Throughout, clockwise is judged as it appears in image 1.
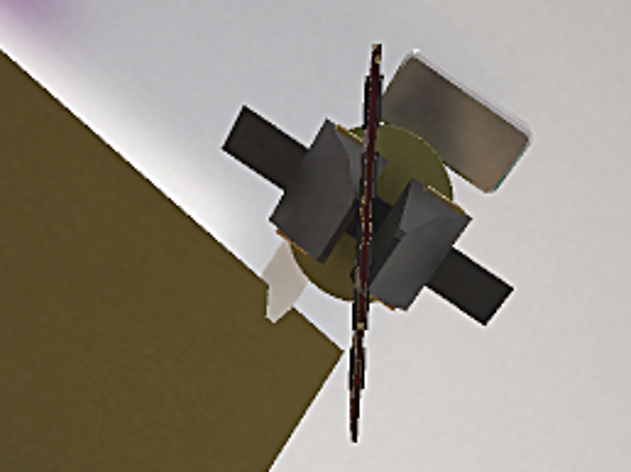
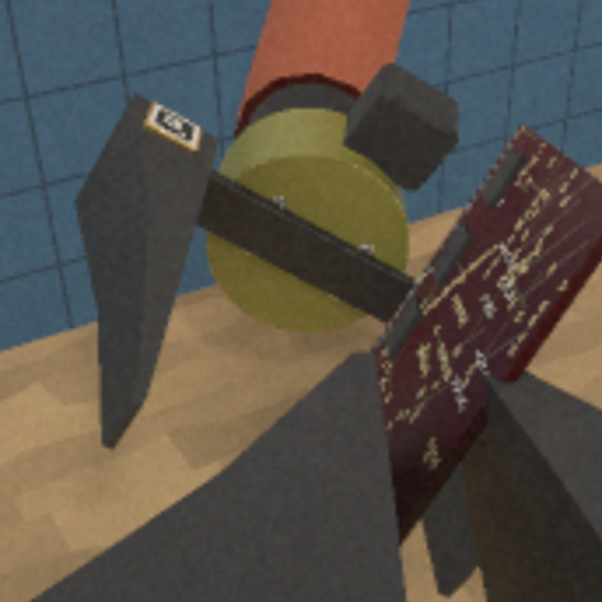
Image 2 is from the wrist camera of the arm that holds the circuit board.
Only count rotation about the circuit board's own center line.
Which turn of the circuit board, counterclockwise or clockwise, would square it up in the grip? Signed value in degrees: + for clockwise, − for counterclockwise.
32.0
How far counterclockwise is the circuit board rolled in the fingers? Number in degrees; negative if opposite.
32.0
